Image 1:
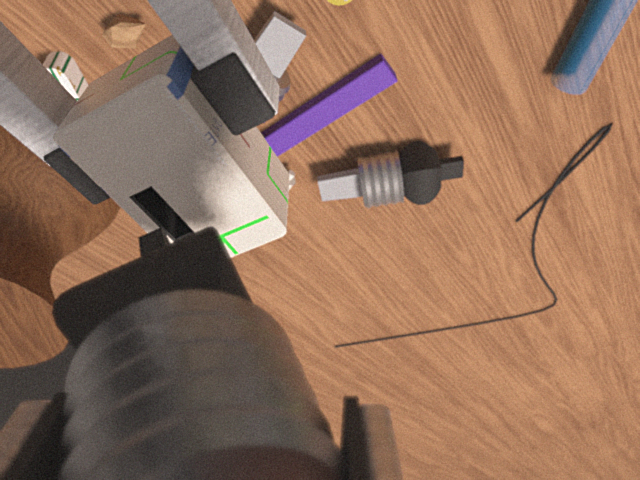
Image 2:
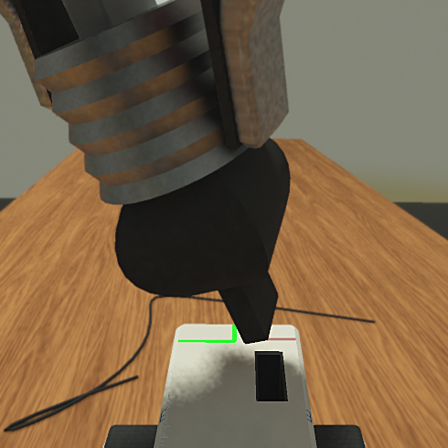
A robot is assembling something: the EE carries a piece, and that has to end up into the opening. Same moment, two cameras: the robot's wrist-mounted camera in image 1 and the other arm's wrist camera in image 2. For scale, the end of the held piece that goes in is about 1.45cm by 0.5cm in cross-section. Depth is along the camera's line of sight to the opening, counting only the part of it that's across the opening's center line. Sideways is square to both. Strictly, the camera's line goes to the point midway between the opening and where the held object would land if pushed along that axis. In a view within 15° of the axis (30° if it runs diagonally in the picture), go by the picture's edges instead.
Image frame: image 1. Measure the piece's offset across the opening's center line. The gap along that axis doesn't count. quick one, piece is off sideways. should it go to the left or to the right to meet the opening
to the left
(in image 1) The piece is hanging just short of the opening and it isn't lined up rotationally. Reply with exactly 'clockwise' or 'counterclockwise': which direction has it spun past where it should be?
clockwise
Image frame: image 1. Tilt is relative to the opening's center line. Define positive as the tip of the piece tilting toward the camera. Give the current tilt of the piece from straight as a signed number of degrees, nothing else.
-19
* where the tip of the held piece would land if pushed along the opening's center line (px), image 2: (261, 367)
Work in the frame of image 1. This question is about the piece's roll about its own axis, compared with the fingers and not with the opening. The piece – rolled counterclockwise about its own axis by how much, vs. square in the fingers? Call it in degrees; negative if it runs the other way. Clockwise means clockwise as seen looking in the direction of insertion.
19
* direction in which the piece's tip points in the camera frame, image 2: [0.37, 0.86, 0.36]
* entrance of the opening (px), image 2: (270, 374)
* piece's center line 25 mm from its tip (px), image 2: (216, 220)
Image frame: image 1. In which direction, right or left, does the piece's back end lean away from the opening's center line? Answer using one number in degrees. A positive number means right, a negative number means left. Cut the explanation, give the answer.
13
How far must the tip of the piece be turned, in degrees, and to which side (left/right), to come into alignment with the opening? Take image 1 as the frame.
13 degrees, right
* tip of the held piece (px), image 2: (262, 319)
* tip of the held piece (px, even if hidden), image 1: (165, 257)
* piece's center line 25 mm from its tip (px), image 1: (179, 329)
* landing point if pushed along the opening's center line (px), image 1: (176, 219)
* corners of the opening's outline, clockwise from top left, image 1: (132, 197), (151, 188), (192, 232), (174, 240)
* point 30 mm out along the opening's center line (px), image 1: (128, 320)
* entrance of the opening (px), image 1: (163, 215)
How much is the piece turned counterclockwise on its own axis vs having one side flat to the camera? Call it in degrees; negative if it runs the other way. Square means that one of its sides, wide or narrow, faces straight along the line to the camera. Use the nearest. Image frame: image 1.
16
